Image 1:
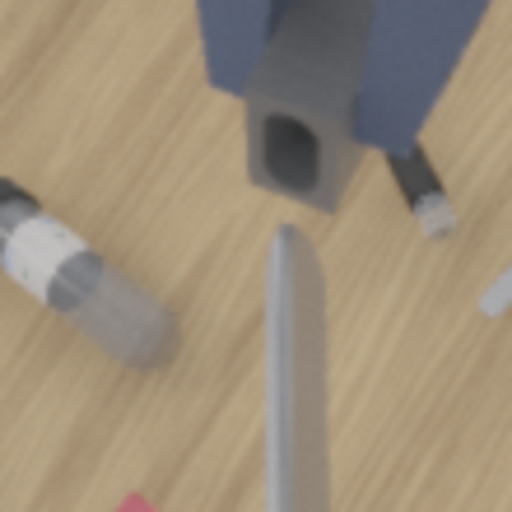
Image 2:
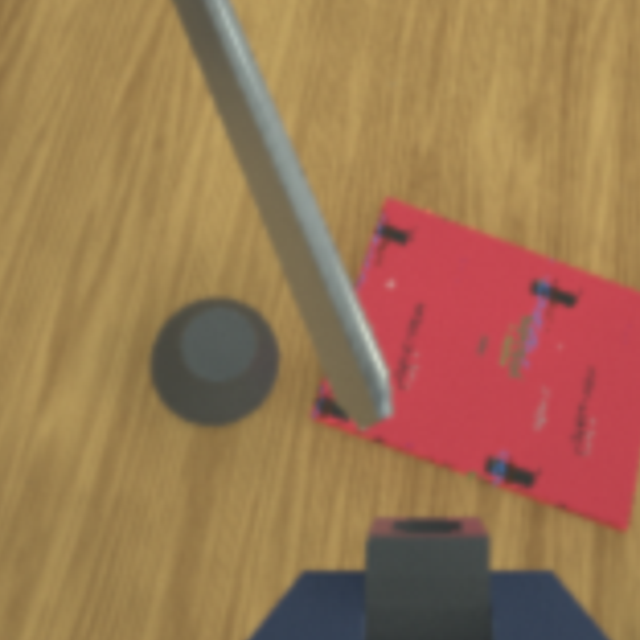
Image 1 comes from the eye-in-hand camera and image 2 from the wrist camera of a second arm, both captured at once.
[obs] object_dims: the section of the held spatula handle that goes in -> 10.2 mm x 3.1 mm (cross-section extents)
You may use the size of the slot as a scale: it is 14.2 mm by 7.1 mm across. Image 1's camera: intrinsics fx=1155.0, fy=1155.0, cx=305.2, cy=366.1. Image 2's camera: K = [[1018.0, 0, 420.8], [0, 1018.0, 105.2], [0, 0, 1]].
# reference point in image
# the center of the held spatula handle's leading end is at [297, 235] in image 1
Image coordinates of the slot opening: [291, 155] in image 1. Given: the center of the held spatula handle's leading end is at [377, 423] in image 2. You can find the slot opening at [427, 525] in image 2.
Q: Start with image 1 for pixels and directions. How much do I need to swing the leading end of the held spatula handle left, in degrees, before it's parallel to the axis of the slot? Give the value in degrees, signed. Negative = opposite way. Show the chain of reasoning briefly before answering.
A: Leading end at [297, 235]
20 mm back along its center line: [297, 404]
If it were straight, that would be at [218, 387]
The difference has a component of 78.2 px right
At about 9.69 px/mm, that's 78.2 / 9.69 = 8.1 mm
Its tail end leans asin(8.1 / 20) = 24° that way, so its leading end points left
Answer: -24

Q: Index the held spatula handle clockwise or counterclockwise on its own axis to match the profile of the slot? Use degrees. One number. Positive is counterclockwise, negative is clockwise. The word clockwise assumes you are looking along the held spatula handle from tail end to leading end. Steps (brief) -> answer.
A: Across its leading end, its midline runs from [289, 237] to [304, 233]
Matched to the slot, that would run from [288, 235] to [305, 235]
So it's rolled about 29° counterclockwise
Answer: -29

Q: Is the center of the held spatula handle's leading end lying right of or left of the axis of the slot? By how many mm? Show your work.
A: Leading end at [297, 235], slot at [291, 155]
Gap along the axis ≈ 9.9 mm
Pushed straight in, it lands at [332, 166]
Its miss has a component of 42.5 px right
Scale that way ≈ 8.81 px/mm
Offset = 42.5 / 8.81 = 4.8 mm
Answer: right, 4.8 mm

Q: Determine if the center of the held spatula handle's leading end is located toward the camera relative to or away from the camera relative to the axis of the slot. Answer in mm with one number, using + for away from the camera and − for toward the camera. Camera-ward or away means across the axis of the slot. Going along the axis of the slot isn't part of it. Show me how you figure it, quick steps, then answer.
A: Image 1: leading end at [297, 235], slot at [291, 155]
Image 2: leading end at [377, 423], slot at [427, 525]
Let g be the gap along the axis, d the offset away from image 1's camera, and s the offset to the right in image 1
s ≈ 4.8 mm
In image 1 it looks 7.3 mm out along the axis: 0.85 g + 0.53 d - 0.01 s = 7.3
In image 2 it looks 9.8 mm out along the axis: 1.0 g + 0.09 d + 0.02 s = 9.8
Solving: g = 9.9 mm, d = -2.0 mm
Answer: -2.0

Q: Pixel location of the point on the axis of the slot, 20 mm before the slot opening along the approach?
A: [214, 295]

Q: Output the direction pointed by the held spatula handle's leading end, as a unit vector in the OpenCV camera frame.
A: [-0.01, -0.92, 0.40]

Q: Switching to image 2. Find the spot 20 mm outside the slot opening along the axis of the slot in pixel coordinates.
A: [427, 324]

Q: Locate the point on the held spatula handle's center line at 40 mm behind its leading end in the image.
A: [237, 90]

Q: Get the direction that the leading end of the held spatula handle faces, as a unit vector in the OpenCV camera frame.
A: [0.41, 0.86, -0.29]

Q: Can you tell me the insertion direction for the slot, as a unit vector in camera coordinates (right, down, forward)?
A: [0.00, 0.96, -0.30]

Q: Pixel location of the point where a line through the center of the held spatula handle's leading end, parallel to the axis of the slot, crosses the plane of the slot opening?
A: [375, 526]

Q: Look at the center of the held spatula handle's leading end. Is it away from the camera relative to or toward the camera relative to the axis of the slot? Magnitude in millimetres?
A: toward, 0.7 mm

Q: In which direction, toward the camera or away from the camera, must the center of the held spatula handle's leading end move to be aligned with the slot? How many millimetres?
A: away, 0.7 mm

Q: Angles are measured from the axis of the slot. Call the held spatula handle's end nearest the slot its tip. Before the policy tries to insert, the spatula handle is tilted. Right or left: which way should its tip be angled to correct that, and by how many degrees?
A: Left, 24 degrees
